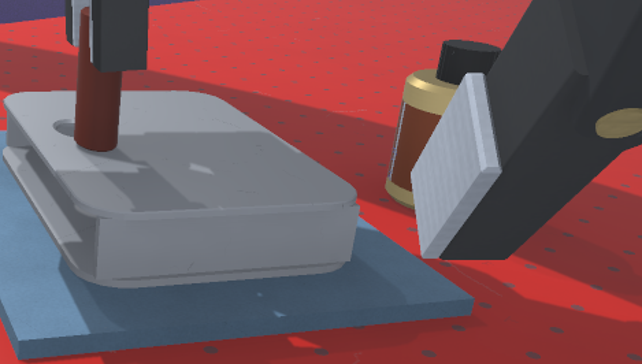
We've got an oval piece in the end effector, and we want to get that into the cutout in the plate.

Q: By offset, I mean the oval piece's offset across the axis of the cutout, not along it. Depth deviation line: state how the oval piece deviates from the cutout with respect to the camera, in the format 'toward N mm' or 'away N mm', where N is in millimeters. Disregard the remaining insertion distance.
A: toward 18 mm

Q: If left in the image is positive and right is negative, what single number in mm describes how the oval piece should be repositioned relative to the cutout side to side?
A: +6 mm

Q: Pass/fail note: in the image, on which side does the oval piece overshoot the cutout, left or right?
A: Right
